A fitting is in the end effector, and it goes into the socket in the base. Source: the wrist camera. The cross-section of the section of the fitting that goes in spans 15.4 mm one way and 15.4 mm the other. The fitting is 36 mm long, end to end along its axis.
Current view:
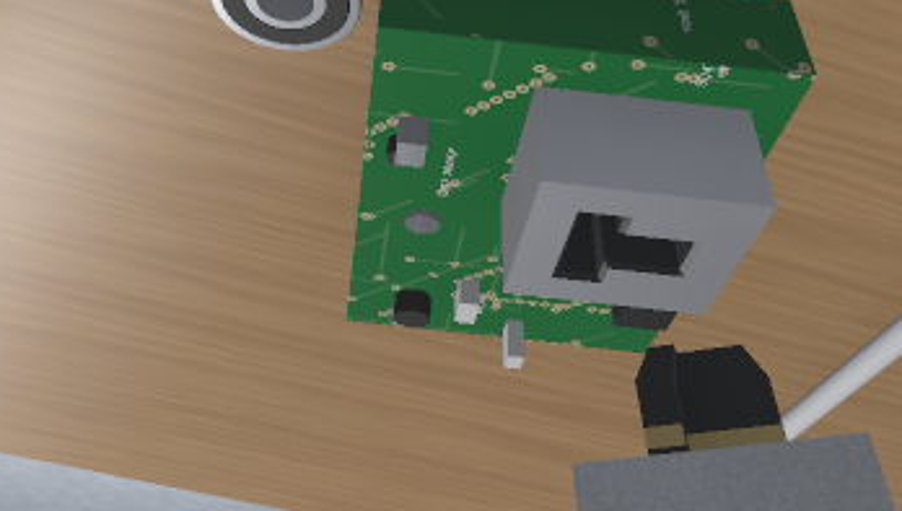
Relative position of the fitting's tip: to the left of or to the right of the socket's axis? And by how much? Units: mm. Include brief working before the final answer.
Tip at [698, 356], socket at [628, 253]
Gap along the axis ≈ 14.3 mm
Pushed straight in, it lands at [679, 250]
Its miss has a component of 50.4 px right
Scale that way ≈ 7.29 px/mm
Offset = 50.4 / 7.29 = 6.9 mm
So: Right, 6.9 mm
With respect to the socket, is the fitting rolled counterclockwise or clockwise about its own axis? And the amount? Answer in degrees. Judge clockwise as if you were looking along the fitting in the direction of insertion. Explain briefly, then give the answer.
Across its tip, its midline runs from [654, 362] to [742, 351]
Matched to the socket, that would run from [655, 356] to [740, 357]
So it's rolled about 24° counterclockwise
So: Counterclockwise, 24°
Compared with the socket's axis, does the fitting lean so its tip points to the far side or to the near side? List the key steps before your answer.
If it were straight, the fitting would be seen about 67° from end-on
It's seen about 72° from end-on
Its back end leans 72 - 67 = 5° to the far side, so its tip points to the near side
So: Near side
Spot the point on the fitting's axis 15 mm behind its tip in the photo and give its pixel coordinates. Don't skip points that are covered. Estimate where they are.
[730, 495]
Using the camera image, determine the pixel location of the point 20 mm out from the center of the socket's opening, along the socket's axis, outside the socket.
[648, 406]
